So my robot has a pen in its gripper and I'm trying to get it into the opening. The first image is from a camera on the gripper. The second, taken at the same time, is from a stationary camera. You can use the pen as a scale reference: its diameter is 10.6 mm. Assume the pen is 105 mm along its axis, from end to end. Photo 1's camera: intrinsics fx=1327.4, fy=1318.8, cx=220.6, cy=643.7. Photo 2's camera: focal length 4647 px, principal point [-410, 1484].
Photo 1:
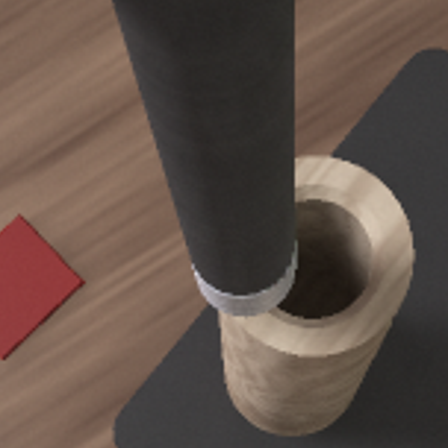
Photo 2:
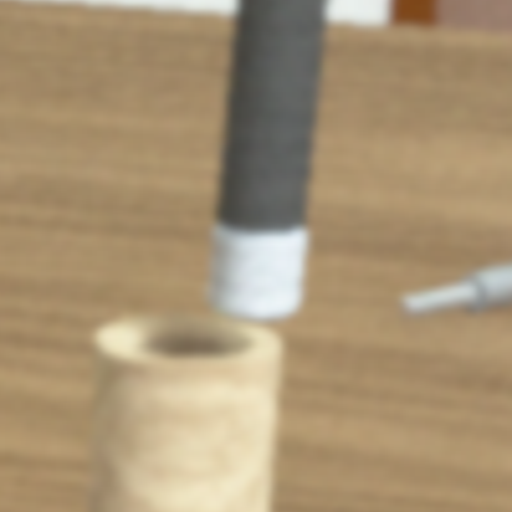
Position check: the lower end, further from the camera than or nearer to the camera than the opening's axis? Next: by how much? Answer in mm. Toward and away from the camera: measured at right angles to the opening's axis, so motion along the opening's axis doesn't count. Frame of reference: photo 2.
nearer, 3.3 mm

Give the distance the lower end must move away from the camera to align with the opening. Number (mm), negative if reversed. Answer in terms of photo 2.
3.3

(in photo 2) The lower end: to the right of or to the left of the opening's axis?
right

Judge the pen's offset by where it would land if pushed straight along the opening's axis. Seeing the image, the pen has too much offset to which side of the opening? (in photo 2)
The right

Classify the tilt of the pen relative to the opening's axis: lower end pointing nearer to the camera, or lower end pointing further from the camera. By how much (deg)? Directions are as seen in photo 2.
further, 1.7°

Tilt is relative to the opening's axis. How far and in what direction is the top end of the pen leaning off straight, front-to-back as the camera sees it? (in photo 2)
1.7° toward the camera
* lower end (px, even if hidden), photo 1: [245, 269]
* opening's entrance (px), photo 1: [313, 256]
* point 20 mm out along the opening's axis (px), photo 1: [324, 200]
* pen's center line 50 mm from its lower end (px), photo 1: [217, 82]
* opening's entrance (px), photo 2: [188, 341]
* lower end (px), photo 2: [251, 310]
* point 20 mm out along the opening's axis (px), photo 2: [199, 171]
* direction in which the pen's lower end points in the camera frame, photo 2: [-0.02, 0.85, 0.52]
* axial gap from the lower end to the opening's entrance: 4.8 mm
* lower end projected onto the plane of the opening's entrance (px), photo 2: [248, 351]
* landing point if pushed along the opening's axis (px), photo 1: [245, 280]

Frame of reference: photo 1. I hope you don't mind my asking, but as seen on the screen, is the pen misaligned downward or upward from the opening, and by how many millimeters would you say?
Downward, 2.6 mm

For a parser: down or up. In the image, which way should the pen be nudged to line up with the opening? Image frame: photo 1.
up
